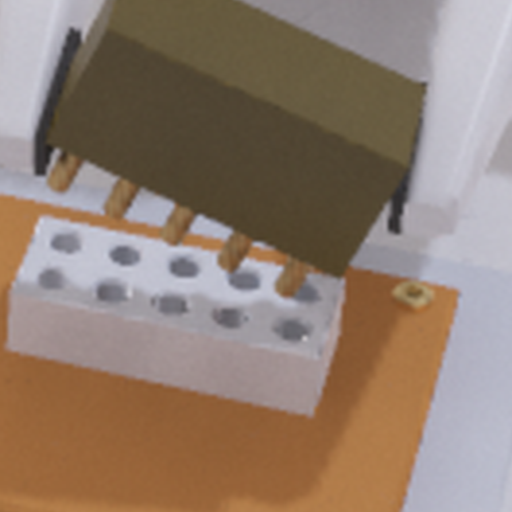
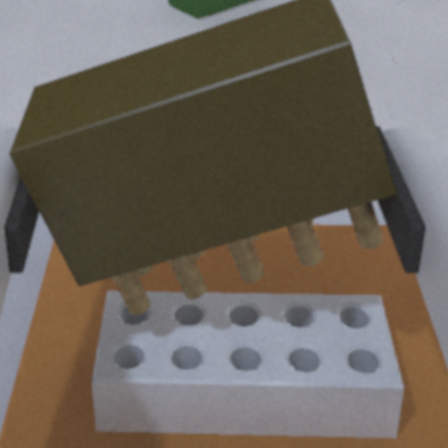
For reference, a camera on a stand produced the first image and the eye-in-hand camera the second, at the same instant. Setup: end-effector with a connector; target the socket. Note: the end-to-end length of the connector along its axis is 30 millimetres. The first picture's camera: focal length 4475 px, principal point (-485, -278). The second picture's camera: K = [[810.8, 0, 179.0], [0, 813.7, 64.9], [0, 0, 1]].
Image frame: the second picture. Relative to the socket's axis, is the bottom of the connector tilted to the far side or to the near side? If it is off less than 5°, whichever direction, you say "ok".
ok
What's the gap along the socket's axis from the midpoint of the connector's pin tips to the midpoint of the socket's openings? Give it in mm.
12 mm
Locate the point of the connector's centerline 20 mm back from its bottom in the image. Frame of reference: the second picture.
(202, 134)
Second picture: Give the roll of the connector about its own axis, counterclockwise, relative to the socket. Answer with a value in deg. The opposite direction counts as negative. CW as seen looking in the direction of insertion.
2
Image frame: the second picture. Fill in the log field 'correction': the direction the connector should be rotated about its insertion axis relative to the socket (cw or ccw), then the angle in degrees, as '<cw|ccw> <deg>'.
cw 2
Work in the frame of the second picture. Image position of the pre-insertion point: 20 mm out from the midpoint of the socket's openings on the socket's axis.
(247, 220)
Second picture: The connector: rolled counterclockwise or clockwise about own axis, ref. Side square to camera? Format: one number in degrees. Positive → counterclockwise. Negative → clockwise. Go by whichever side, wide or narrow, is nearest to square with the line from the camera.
-10
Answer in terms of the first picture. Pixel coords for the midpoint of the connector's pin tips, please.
(176, 217)
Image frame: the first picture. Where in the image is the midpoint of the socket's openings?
(178, 284)
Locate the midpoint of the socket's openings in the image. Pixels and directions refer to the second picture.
(244, 334)
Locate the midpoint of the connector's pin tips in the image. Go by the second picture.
(250, 255)
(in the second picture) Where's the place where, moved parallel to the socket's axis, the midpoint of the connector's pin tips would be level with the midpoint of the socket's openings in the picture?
(248, 323)
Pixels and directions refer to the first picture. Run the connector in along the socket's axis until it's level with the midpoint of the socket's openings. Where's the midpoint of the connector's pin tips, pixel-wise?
(169, 292)
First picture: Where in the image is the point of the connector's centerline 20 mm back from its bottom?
(237, 112)
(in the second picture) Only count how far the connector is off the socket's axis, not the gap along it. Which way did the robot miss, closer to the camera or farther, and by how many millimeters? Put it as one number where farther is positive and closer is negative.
+2 mm
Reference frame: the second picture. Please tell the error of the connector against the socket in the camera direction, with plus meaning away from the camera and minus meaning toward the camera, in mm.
+2 mm
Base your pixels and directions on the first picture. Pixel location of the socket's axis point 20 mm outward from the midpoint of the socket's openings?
(189, 162)
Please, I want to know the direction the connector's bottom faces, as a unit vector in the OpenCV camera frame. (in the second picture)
[0.34, 0.85, 0.40]
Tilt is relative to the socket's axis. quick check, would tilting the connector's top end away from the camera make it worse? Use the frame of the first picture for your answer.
no
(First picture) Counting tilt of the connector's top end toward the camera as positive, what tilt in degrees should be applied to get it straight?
-5°
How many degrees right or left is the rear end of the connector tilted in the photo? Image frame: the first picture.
19° right.
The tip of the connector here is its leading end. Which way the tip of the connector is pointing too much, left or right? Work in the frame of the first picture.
It points too much to the left.
